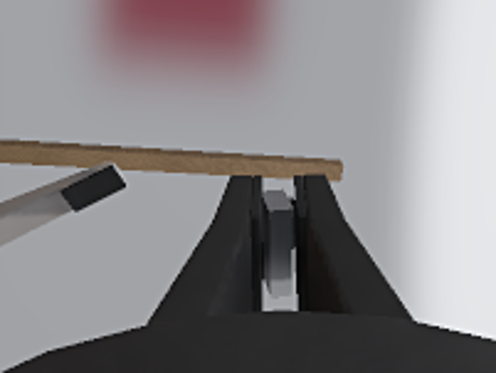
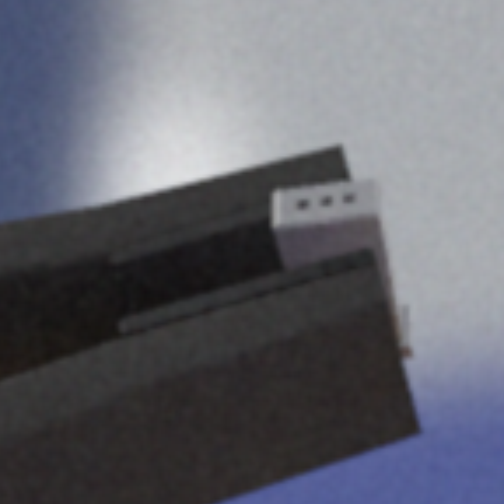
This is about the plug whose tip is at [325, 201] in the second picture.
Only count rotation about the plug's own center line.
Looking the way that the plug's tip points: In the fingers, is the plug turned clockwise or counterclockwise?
counterclockwise
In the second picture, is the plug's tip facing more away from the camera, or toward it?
toward
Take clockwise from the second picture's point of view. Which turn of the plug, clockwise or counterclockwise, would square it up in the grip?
counterclockwise
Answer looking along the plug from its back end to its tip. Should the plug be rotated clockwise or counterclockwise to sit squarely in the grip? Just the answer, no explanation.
clockwise
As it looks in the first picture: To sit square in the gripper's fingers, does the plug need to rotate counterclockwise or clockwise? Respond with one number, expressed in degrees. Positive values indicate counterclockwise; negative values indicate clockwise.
-10.3
